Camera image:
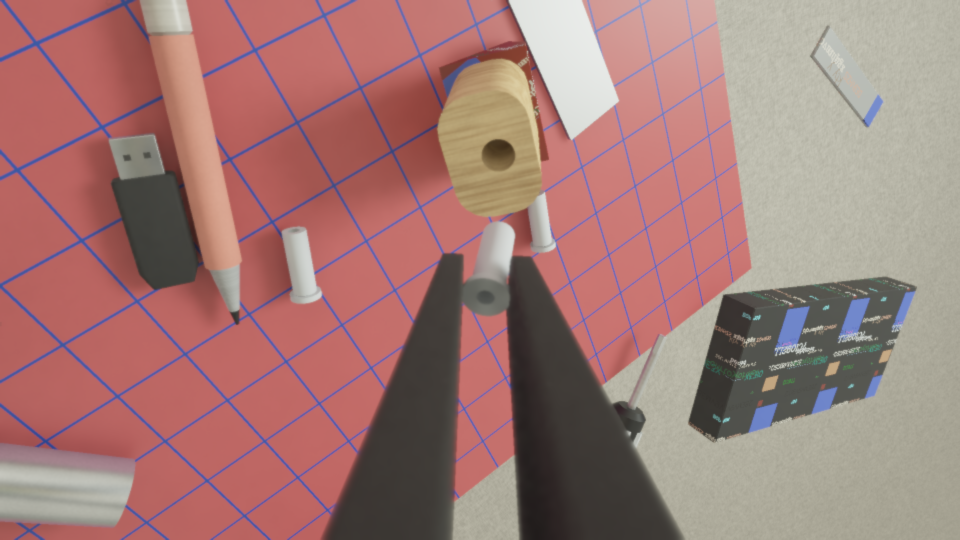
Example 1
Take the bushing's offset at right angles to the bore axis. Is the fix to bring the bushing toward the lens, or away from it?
Toward the lens, 7.1 mm.
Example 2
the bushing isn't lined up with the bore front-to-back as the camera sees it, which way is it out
back, away from the camera
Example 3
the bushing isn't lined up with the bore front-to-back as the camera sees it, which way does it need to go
forward, toward the camera
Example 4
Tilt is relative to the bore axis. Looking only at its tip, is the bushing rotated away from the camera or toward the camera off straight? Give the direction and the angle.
Toward the camera, 6°
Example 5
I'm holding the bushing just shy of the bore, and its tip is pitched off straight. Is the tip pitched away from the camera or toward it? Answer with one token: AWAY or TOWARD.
TOWARD
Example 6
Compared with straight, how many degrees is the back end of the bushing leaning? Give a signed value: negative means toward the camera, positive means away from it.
+6°
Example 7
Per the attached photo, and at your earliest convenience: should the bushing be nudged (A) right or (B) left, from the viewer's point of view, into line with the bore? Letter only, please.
B
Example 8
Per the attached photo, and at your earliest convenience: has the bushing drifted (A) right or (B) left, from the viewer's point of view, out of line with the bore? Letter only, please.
A
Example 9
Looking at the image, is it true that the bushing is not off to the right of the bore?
No
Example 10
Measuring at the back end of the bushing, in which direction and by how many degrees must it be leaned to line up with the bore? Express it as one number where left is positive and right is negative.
-4°
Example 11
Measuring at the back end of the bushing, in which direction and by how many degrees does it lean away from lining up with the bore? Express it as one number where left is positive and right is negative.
+4°
